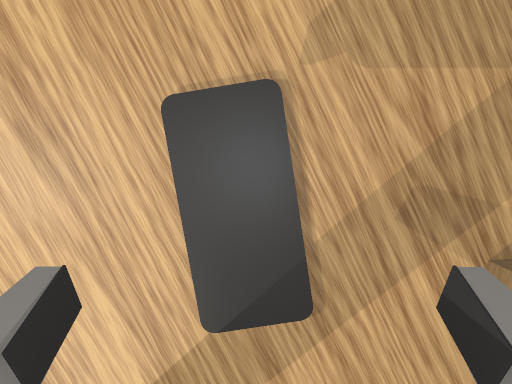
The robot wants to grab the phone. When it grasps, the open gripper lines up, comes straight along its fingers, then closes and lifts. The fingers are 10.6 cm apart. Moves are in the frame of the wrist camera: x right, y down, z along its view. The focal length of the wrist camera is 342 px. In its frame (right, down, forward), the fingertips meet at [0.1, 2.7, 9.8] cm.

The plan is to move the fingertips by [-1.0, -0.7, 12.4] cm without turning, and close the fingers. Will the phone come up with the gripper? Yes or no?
Yes

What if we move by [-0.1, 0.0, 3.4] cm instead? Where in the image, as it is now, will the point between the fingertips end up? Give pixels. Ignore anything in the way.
[254, 262]

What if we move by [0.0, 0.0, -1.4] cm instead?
[258, 302]

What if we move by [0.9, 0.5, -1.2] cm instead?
[296, 318]
